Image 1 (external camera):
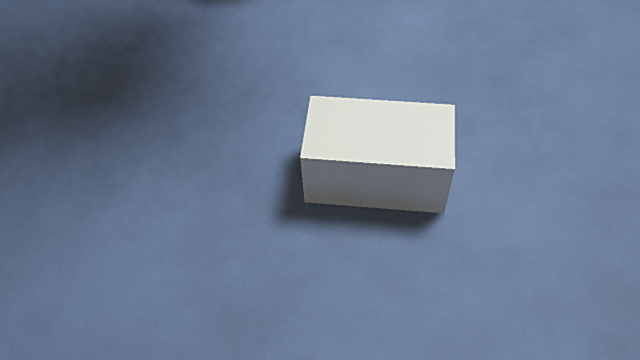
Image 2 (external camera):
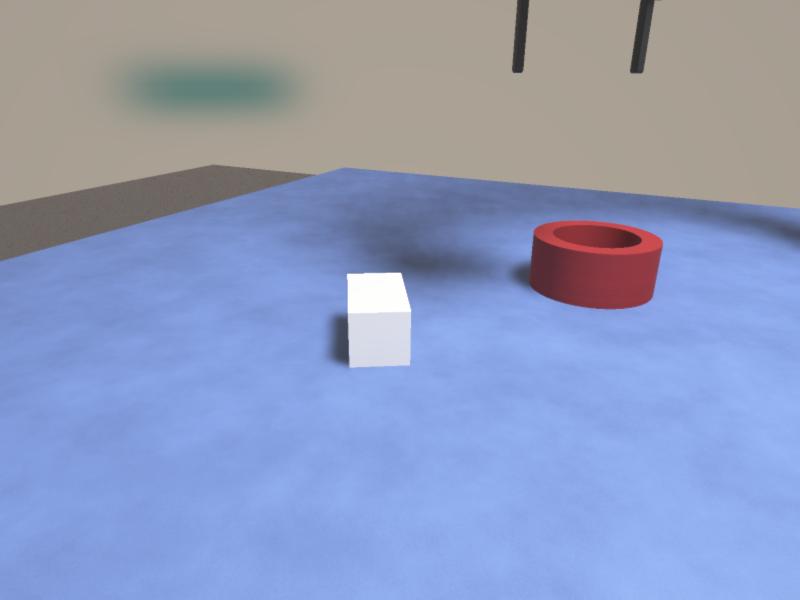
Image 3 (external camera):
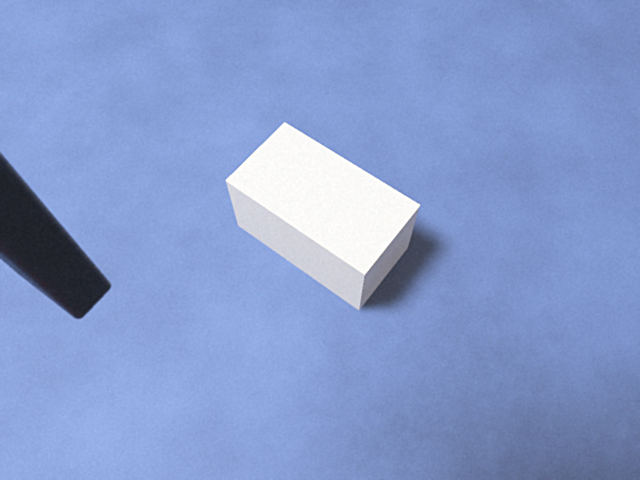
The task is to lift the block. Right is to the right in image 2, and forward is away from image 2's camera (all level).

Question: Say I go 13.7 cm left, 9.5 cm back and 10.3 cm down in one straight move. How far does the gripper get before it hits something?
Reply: All the way
